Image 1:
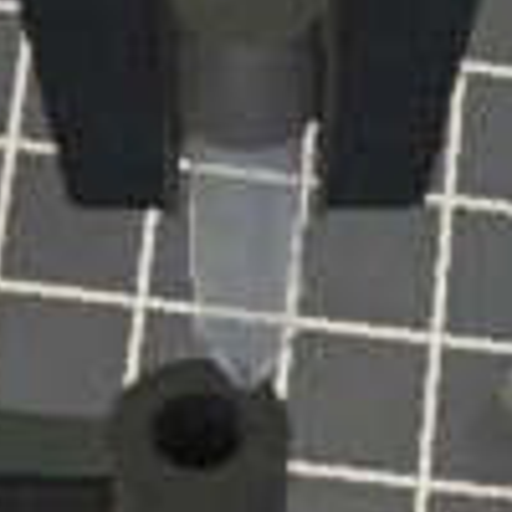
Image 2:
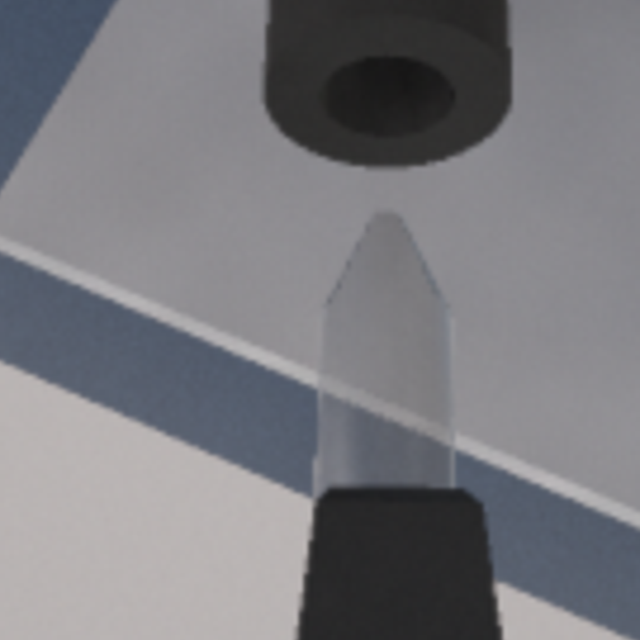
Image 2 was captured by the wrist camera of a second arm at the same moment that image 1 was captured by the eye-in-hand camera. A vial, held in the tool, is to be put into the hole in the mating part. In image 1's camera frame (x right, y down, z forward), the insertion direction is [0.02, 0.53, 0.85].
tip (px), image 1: (245, 380)
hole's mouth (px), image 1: (198, 429)
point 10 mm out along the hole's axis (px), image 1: (195, 355)
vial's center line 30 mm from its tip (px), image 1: (247, 91)
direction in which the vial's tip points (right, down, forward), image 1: [0.02, 0.53, 0.85]
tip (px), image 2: (386, 219)
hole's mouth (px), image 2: (387, 98)
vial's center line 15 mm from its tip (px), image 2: (385, 435)
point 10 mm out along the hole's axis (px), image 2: (386, 230)
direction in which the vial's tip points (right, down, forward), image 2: [0.02, -0.86, 0.51]
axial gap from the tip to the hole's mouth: 6.6 mm
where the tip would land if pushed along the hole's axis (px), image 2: (386, 135)
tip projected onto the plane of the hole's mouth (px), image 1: (245, 428)
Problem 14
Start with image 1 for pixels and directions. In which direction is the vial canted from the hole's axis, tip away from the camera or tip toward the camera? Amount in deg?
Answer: 0.0°
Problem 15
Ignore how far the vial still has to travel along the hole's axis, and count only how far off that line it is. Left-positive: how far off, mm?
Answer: -4.1 mm
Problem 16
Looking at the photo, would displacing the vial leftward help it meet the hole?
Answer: Yes
